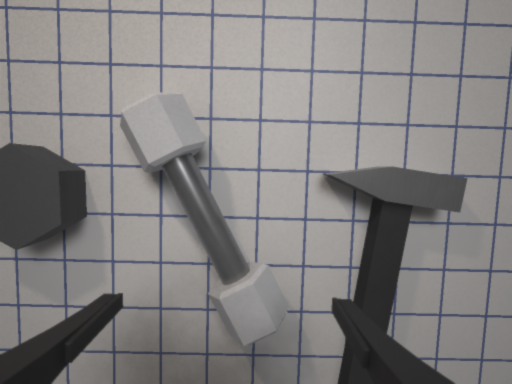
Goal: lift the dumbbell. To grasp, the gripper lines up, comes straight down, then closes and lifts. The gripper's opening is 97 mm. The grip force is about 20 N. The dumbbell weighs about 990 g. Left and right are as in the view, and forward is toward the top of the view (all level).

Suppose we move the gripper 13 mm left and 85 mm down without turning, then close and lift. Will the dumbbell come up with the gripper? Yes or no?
No
